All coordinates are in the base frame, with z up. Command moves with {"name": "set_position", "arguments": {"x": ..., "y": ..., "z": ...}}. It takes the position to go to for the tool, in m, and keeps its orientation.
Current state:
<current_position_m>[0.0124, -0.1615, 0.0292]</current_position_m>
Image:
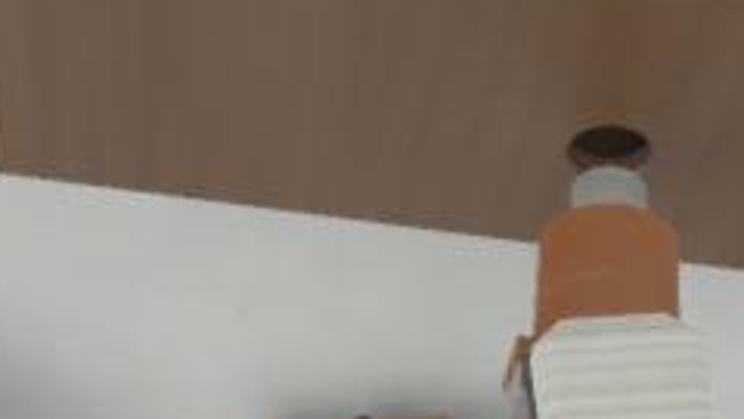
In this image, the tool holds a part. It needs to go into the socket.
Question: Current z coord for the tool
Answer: 0.0292 m
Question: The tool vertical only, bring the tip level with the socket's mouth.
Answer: {"name": "set_position", "arguments": {"x": 0.0124, "y": -0.1615, "z": 0.0257}}
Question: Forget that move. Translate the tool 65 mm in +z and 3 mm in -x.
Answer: {"name": "set_position", "arguments": {"x": 0.0094, "y": -0.1615, "z": 0.0942}}
